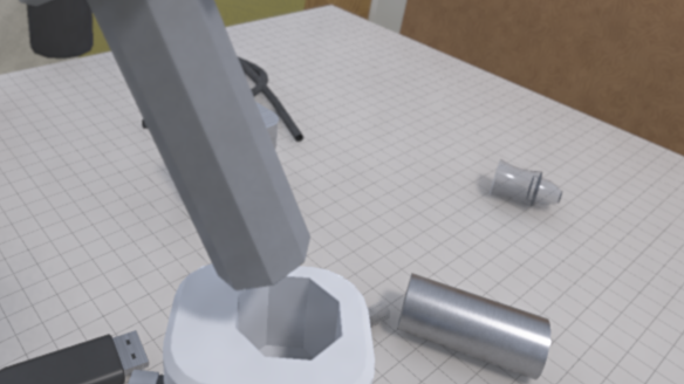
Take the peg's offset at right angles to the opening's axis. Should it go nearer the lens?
Yes
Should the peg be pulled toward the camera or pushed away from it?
pulled
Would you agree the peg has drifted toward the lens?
No
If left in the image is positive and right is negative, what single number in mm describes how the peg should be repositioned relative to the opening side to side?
-4 mm
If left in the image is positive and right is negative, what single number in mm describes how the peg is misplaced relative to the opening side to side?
+4 mm
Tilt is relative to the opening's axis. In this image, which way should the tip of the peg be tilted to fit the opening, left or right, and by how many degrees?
Left, 23 degrees
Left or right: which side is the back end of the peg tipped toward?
Left
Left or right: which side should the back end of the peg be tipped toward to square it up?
Right
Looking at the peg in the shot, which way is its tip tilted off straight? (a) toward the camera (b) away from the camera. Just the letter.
a
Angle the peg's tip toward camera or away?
away
